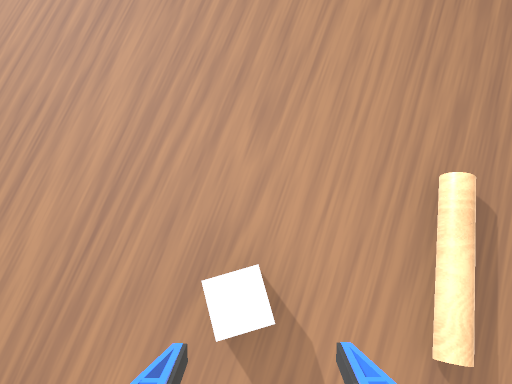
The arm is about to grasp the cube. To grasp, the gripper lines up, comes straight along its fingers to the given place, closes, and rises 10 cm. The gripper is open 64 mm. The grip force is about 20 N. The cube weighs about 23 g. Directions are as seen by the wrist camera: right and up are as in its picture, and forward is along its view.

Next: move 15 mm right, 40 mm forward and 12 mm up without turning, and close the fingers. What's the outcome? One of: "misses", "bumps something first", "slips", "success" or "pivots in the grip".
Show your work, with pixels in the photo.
Open fingertips: (229, 299) and (348, 298)
Their height above the table: 10 mm
Way in: a finger hits the cube at (216, 325).
Answer: bumps something first

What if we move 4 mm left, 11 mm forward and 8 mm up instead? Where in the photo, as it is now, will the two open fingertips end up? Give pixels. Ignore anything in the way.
(182, 324) and (322, 324)
